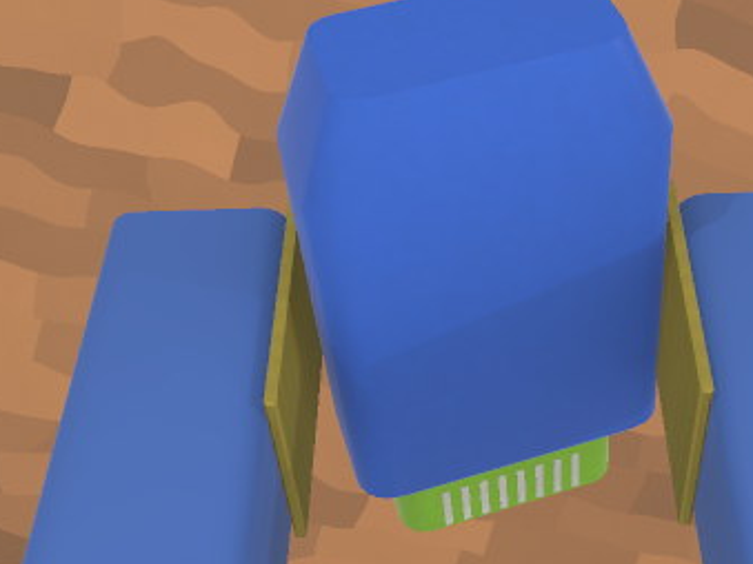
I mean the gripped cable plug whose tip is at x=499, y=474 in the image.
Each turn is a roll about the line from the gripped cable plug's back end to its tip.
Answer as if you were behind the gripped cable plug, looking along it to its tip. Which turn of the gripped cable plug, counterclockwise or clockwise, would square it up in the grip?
Clockwise

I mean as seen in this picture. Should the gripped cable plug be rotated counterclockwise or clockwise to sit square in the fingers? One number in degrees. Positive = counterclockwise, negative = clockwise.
-17
